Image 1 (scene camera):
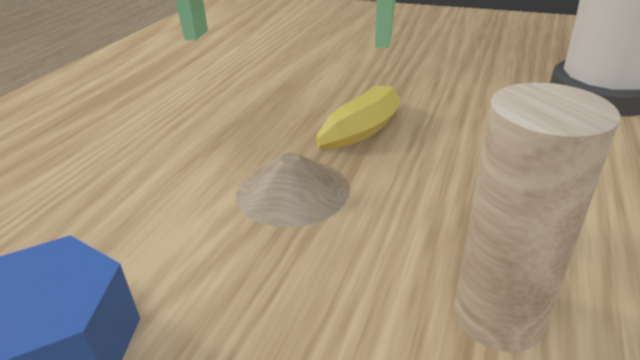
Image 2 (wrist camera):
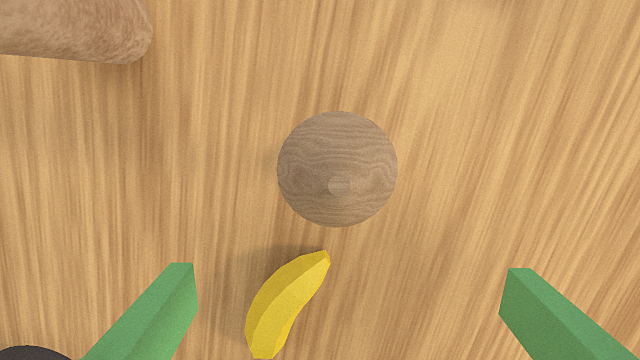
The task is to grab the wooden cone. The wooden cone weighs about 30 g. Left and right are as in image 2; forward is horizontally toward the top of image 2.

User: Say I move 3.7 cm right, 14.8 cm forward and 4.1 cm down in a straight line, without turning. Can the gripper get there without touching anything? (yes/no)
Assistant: yes
